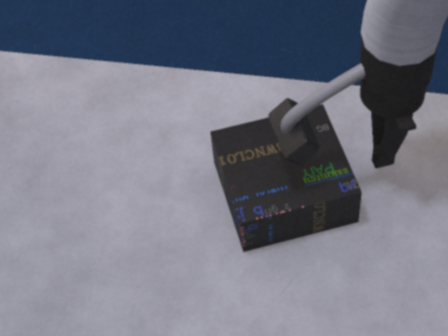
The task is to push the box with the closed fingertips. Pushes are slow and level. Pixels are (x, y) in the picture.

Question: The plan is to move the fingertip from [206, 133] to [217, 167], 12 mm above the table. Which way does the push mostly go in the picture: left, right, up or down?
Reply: down

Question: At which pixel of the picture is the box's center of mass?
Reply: [284, 176]

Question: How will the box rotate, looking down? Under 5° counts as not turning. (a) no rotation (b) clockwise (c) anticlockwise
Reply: c
